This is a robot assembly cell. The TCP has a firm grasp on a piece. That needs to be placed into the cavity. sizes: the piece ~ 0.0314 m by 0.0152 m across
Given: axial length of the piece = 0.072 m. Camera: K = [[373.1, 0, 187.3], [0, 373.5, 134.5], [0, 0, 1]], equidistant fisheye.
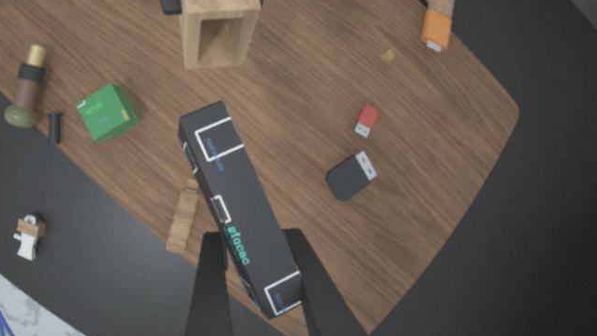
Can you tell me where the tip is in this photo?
(196, 119)

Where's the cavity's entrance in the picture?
(219, 42)

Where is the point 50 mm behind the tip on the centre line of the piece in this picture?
(254, 247)

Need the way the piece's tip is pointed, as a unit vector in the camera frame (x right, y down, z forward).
[-0.40, -0.90, 0.16]

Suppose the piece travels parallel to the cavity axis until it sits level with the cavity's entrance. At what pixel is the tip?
(187, 45)

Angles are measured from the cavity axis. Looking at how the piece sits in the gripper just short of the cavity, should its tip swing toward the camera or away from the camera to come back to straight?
Its tip should swing 10° away from the camera.

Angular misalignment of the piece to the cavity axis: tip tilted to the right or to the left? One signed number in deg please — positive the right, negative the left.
-17

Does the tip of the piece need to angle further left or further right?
Further right

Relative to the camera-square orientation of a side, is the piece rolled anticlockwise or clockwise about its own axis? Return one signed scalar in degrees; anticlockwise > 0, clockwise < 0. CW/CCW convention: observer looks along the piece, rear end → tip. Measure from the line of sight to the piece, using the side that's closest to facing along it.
-9

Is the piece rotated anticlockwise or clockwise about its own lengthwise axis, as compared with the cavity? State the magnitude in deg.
0°

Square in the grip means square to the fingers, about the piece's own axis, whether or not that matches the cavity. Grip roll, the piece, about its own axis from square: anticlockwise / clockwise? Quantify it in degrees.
Clockwise, 2°

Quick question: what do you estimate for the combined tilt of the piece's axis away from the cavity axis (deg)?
19°
